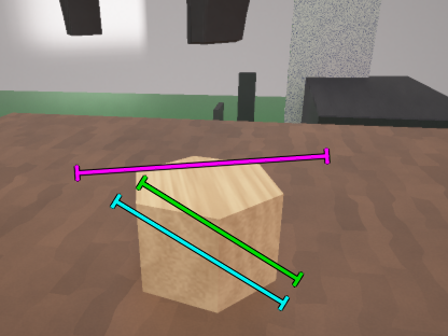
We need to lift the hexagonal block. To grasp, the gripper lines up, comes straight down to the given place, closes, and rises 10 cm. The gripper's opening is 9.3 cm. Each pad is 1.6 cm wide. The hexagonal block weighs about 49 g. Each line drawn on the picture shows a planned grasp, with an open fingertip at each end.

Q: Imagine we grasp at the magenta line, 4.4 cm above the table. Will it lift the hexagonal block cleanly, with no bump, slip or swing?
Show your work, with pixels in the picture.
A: Open fingertips: (77, 173) and (326, 156)
Way in: clear.
Between the pads: nothing. They close 0.7 cm short of it.
Answer: No
